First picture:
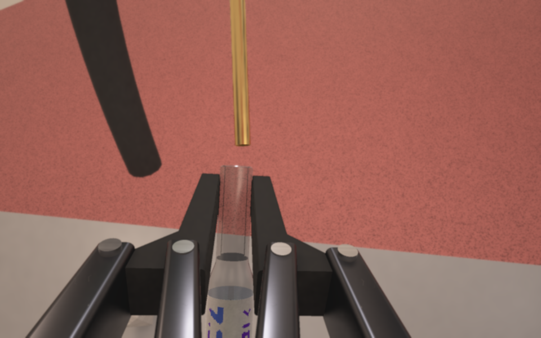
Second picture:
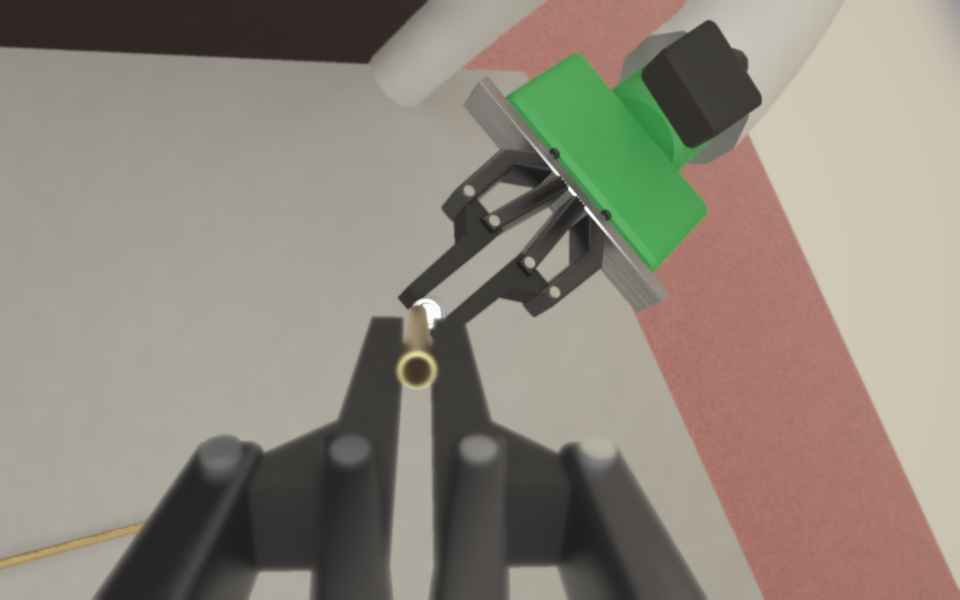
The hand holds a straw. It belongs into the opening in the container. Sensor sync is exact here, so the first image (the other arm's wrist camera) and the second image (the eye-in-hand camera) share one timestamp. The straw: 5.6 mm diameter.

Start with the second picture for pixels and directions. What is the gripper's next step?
Tilt the straw's rear end 5° toward the top of the picture, pivoting on its tip. Shift the straw 2.3 mm right. Then slide it straight in.
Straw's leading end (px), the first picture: (242, 145)
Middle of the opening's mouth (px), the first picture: (236, 166)
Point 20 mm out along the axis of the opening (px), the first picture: (239, 108)
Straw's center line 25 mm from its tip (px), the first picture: (240, 75)
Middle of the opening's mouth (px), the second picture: (425, 313)
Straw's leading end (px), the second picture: (418, 312)
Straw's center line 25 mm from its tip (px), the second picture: (418, 319)
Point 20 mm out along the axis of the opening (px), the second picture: (424, 313)
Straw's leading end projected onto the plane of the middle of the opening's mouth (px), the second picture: (419, 312)
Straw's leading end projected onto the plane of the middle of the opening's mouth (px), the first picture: (241, 166)
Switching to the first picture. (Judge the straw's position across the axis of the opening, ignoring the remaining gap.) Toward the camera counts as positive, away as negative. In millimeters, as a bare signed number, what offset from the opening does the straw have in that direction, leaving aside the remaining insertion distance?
-1.5
